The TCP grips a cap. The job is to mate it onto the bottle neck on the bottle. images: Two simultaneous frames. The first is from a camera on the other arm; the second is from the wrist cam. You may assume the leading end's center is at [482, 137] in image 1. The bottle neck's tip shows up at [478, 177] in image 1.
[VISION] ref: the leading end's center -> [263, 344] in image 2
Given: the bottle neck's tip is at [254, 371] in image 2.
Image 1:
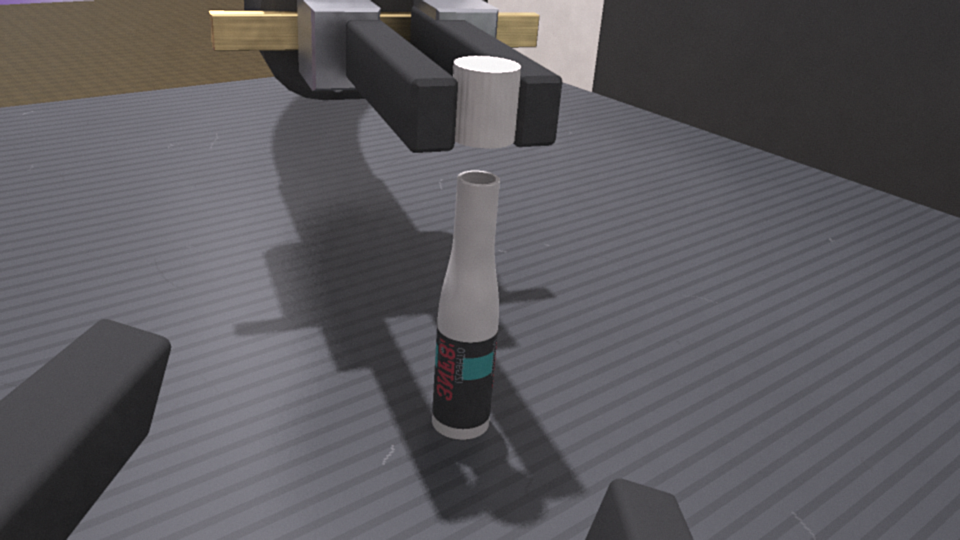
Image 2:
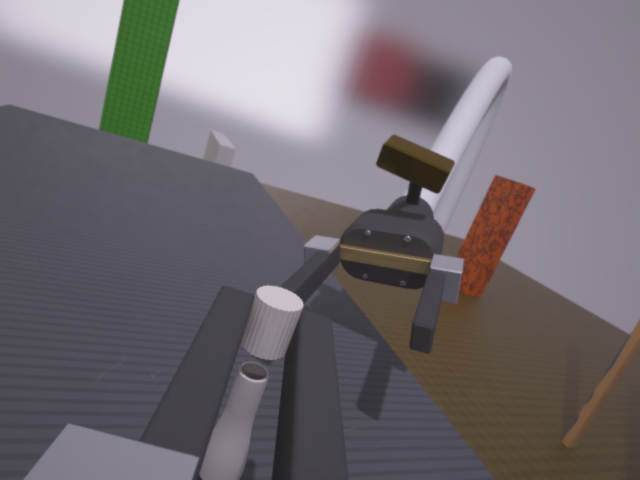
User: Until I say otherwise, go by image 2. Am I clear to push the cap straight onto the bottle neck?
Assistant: Yes. It's lined up and straight, so push it straight on.
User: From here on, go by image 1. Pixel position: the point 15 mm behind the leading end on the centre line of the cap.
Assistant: [486, 83]
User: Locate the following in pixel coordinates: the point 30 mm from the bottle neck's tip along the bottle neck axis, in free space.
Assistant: [486, 69]
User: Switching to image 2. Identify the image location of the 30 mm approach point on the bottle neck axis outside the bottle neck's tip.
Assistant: [278, 302]
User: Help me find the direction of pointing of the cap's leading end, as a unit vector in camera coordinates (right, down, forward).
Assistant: [-0.33, 0.91, 0.26]
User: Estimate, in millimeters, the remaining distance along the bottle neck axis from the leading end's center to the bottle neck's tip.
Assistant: 12 mm
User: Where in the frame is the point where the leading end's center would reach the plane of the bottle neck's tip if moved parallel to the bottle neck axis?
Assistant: [254, 370]
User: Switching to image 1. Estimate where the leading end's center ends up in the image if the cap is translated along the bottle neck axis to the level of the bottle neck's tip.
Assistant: [479, 178]
